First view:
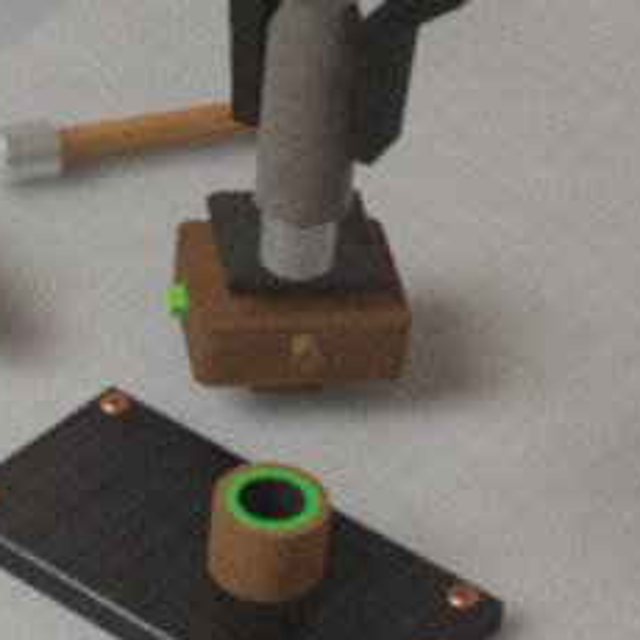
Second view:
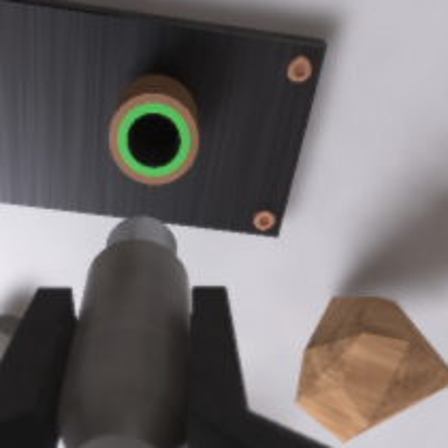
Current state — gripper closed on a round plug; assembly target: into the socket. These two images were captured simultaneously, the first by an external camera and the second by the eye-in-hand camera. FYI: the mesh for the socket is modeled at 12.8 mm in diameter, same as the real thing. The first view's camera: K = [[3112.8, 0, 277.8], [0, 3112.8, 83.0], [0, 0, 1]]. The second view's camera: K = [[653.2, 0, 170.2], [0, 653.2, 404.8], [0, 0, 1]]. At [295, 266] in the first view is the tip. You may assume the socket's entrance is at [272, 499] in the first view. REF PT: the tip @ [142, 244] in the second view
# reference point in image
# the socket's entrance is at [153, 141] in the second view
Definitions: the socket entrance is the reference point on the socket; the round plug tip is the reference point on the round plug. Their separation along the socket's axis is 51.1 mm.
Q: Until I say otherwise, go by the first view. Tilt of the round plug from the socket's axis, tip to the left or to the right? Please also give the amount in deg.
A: 0°
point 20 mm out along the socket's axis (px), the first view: [281, 410]
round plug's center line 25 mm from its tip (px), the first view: [307, 143]
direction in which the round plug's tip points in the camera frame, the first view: [-0.08, 0.85, 0.52]
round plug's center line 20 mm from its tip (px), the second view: [135, 306]
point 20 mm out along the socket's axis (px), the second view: [150, 174]
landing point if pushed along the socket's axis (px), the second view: [153, 141]
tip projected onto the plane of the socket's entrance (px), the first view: [271, 499]
